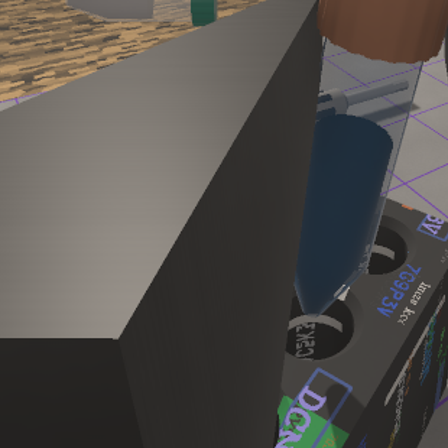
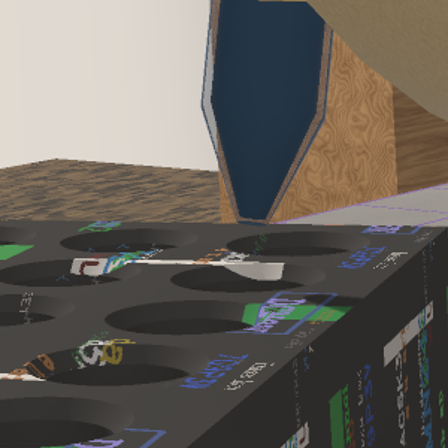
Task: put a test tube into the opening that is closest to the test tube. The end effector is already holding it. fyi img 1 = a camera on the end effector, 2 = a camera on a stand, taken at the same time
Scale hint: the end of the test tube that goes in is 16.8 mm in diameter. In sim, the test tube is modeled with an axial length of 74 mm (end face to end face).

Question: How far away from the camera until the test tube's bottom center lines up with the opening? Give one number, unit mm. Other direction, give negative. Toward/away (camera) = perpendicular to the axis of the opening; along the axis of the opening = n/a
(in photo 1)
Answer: 5.5

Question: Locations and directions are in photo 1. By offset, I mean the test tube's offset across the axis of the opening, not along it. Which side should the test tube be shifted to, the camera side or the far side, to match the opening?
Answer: The far side, 5.5 mm.

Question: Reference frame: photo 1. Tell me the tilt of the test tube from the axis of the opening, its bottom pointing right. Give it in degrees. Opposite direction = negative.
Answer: -8.7

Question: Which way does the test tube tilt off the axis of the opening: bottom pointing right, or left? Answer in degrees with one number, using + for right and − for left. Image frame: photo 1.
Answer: -8.7
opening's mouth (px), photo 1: (314, 317)
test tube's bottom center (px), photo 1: (312, 308)
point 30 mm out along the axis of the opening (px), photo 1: (318, 201)
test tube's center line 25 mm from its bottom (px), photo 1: (336, 208)
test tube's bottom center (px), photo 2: (252, 223)
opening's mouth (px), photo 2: (247, 277)
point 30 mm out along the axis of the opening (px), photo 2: (236, 60)
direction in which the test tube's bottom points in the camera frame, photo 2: [-0.10, 1.00, 0.01]
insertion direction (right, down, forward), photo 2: [0.06, 1.00, 0.02]
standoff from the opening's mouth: 8.3 mm
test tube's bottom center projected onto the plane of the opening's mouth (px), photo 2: (255, 284)
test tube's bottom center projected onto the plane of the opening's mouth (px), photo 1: (311, 339)
